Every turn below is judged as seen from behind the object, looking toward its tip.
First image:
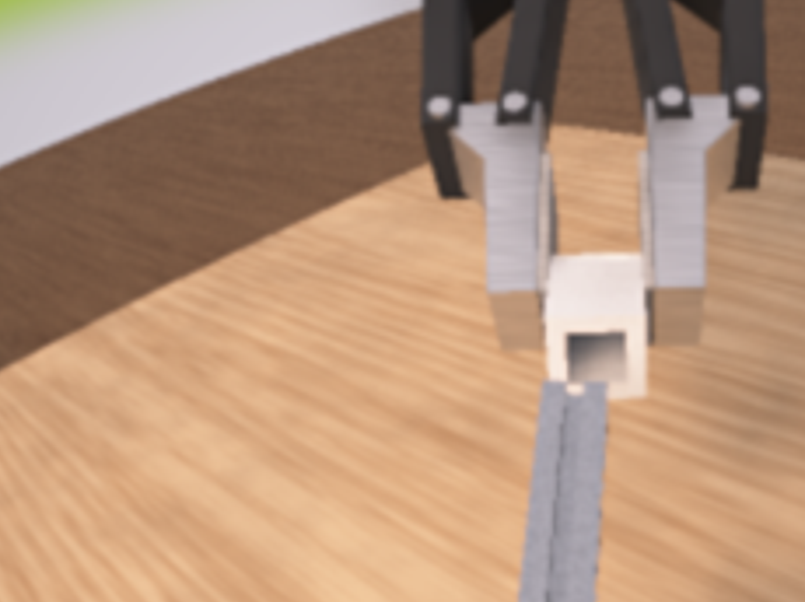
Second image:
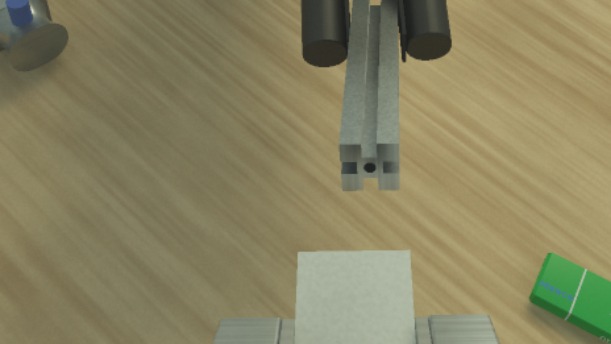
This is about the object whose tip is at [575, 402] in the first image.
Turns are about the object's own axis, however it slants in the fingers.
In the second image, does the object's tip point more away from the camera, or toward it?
toward
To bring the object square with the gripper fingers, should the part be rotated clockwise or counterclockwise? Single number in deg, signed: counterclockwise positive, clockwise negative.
-1
